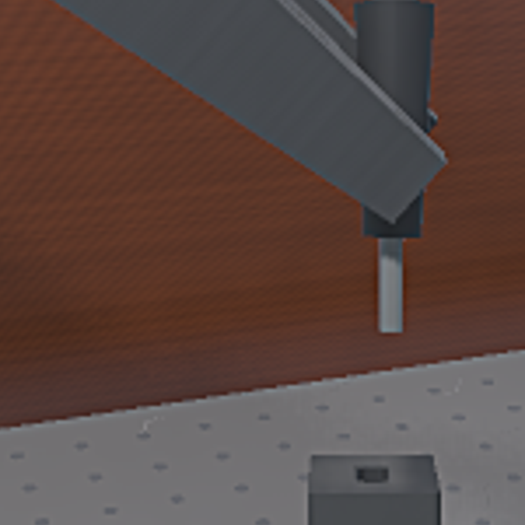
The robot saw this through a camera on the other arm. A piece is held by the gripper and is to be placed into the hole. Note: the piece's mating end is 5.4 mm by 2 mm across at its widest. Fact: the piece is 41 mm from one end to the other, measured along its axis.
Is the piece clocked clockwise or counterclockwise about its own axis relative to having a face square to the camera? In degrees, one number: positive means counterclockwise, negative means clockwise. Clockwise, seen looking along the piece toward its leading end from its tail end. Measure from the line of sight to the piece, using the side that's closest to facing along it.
0
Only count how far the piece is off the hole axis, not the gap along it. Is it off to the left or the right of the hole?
right
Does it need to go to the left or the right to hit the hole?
left
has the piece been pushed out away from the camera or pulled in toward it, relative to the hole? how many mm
pushed out away from the camera, 2 mm
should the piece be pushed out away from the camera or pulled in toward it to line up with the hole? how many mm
pulled in toward the camera, 2 mm
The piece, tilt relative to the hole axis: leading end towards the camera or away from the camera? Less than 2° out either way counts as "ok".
Towards
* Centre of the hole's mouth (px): [372, 473]
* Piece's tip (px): [391, 329]
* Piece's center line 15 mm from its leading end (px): [392, 159]
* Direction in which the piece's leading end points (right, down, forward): [-0.02, 0.99, -0.13]
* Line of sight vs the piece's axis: 86°
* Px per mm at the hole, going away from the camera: 2.7
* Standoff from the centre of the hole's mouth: 12 mm
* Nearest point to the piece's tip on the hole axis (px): [371, 333]
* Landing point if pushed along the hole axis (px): [392, 467]
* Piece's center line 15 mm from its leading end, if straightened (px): [389, 159]
